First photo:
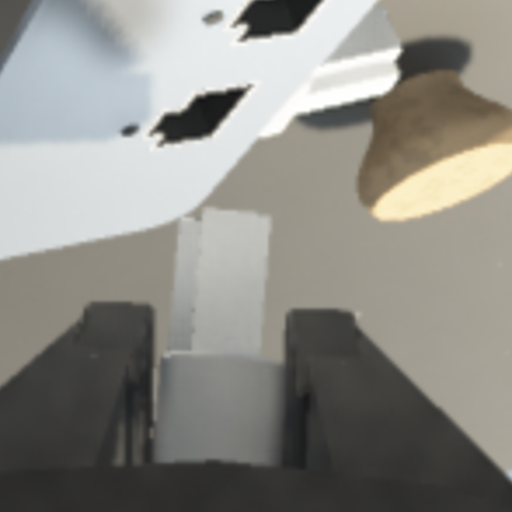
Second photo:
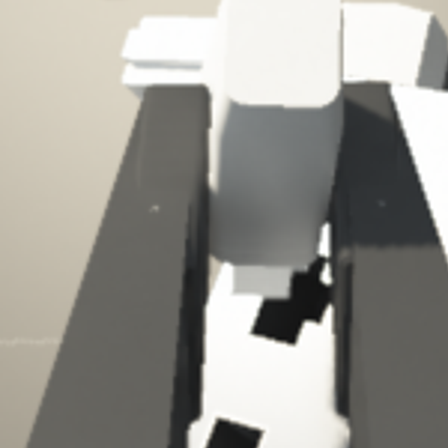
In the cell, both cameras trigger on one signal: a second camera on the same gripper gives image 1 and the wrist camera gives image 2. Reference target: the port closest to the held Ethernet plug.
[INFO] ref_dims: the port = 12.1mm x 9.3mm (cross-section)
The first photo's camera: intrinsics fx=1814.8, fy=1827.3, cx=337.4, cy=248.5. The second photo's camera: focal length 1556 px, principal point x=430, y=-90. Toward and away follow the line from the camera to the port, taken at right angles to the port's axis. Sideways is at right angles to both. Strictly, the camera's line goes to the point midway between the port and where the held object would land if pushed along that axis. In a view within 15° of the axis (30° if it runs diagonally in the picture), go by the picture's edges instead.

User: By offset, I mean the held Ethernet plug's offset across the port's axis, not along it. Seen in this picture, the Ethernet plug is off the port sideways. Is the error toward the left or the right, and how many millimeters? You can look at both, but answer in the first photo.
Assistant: Toward the left, 1 mm

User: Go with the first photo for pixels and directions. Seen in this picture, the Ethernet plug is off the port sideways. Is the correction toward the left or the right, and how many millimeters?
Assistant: Toward the right, 1 mm

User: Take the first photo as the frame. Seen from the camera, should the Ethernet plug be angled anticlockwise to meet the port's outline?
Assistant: No

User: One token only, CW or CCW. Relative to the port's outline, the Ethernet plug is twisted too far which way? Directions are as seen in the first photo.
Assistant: CCW

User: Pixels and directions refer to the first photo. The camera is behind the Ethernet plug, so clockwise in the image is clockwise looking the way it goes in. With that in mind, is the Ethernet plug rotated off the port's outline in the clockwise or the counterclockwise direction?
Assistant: It's rotated off in the counterclockwise direction.

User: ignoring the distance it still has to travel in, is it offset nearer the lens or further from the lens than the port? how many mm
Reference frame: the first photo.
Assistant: further from the lens, 1 mm

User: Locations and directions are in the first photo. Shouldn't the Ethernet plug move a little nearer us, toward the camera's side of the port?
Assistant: Yes

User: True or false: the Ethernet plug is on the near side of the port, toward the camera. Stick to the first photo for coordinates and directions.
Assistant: False

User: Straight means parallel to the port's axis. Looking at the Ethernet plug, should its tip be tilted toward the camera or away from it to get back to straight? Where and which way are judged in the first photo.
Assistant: toward

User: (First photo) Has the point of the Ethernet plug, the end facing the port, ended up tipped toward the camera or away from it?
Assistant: Away from it

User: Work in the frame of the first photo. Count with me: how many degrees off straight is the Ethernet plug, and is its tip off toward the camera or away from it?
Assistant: 5 degrees, away from the camera.

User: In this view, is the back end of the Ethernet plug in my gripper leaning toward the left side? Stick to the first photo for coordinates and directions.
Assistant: Yes

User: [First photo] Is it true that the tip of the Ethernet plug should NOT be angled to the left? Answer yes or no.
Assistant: no
